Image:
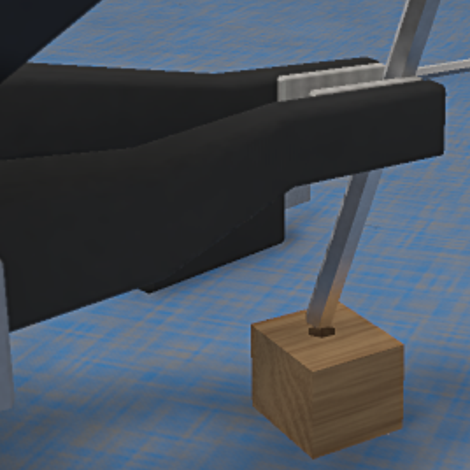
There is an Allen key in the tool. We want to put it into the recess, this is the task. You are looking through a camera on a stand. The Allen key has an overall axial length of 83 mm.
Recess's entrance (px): (321, 331)
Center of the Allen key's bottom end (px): (317, 320)
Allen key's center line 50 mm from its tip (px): (398, 76)
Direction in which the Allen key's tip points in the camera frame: [-0.26, 0.81, 0.53]
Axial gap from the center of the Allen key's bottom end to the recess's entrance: 2 mm
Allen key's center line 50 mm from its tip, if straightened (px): (317, 36)
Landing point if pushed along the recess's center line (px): (317, 331)
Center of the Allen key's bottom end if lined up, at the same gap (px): (321, 320)
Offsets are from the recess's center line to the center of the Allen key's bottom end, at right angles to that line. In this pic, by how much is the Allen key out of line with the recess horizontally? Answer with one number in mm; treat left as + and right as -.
+1 mm
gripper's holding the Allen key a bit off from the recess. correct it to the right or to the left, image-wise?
to the right
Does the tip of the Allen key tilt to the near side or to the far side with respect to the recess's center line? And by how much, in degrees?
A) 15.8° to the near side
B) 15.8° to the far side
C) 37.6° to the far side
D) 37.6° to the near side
B
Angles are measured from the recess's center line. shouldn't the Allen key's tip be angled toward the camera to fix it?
yes
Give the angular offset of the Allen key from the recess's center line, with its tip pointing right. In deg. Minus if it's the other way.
-14.2
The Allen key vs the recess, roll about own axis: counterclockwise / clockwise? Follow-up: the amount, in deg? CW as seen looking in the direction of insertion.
Hard to tell from this view: probably between 11.0° clockwise and 17.0° counterclockwise. A closer look or another angle would help.
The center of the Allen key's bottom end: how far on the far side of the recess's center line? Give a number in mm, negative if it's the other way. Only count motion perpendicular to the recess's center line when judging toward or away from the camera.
0
